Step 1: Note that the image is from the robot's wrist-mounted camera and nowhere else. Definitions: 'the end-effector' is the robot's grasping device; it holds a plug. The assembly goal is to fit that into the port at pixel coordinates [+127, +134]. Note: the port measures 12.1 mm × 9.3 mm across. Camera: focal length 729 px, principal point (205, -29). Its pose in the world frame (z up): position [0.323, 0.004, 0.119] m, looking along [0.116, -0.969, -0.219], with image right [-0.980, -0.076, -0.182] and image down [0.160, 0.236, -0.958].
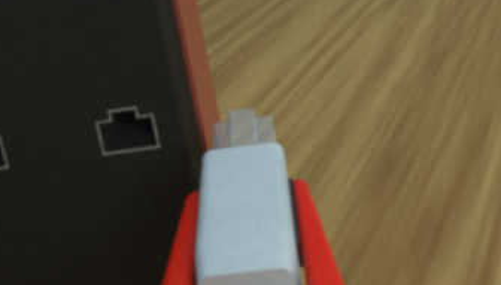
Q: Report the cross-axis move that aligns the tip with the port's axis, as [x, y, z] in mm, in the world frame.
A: [27.0, 0.0, -1.9]
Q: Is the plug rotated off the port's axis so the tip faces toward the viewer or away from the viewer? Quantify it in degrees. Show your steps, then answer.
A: Tip at (245, 133)
30 mm back along its center line: (247, 226)
If it were straight, that would be at (241, 216)
The difference has a component of 8.2 px away from the viewer
At about 5.49 px/mm, that's 8.2 / 5.49 = 1.5 mm
Its rear end leans asin(1.5 / 30) = 3° that way, so its tip points toward the viewer
=> 3 degrees toward
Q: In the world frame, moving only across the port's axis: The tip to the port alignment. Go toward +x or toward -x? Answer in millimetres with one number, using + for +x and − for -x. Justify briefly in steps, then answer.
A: Move to the right ≈ -24.1 mm, along [-0.92, 0.00, -0.39]
Move away from the viewer ≈ 12.2 mm, along [0.39, 0.00, -0.92]
x: -24.1 × -0.92 + 12.2 × 0.39 = 26.9 mm
=> 26.9
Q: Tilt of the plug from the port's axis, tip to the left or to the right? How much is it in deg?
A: 3 degrees left
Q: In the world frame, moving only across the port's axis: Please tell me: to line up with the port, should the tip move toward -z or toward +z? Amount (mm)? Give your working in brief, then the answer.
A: Move to the right ≈ -24.1 mm, along [-0.92, 0.00, -0.39]
Move away from the viewer ≈ 12.2 mm, along [0.39, 0.00, -0.92]
z: -24.1 × -0.39 + 12.2 × -0.92 = -1.8 mm
=> 1.8 mm -z
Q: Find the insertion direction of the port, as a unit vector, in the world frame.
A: [0.00, -1.00, 0.00]
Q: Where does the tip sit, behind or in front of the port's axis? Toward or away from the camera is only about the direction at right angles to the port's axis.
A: In front
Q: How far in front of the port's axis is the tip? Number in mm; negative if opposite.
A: 12.2
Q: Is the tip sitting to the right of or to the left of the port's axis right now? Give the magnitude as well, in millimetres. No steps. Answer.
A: 24.1 mm right
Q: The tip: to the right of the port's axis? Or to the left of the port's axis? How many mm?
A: 24.1 mm right
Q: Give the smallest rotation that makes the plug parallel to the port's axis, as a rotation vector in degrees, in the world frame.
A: [4, 0, -1]
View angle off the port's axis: 28 degrees
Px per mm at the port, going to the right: 4.5
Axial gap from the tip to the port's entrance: 11.1 mm
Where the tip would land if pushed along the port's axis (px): (246, 109)
